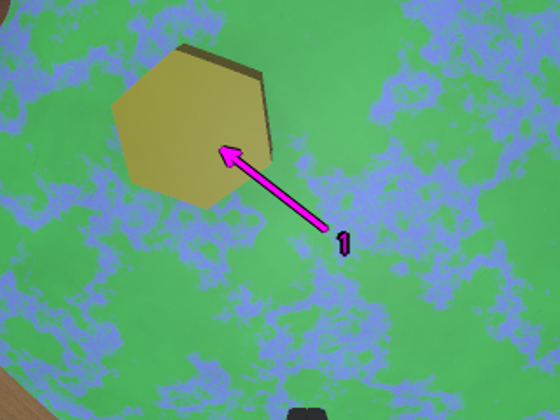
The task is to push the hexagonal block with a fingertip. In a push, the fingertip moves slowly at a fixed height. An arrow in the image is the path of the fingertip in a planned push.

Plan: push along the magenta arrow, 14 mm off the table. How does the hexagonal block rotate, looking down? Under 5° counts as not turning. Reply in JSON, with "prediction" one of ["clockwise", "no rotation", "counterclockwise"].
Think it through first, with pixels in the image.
The push goes from (324, 229) to (223, 150).
In the image, it goes mostly left.
The center of mass is at (194, 126).
The push's line passes through the center of mass.
Pushing left, through the center of mass, slides it with almost no turn.
Answer: {"prediction": "no rotation"}
